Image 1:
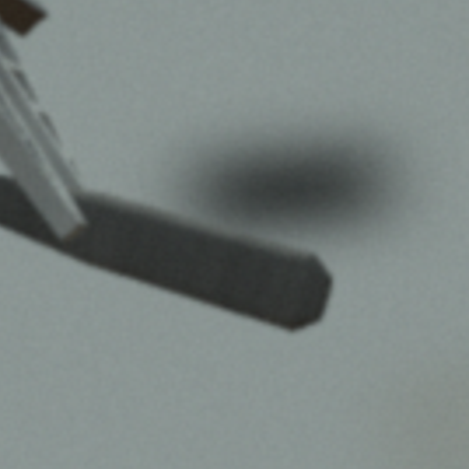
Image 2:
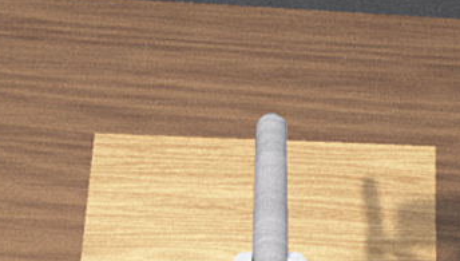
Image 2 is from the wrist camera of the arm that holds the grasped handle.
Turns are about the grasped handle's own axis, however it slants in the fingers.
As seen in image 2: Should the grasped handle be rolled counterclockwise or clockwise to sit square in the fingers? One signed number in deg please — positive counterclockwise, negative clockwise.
7
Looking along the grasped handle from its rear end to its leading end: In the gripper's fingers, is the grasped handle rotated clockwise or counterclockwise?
Clockwise
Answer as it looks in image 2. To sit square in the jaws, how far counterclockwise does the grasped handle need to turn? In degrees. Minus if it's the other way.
7
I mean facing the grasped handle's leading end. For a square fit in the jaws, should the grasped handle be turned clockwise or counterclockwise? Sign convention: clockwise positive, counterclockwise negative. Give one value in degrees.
7
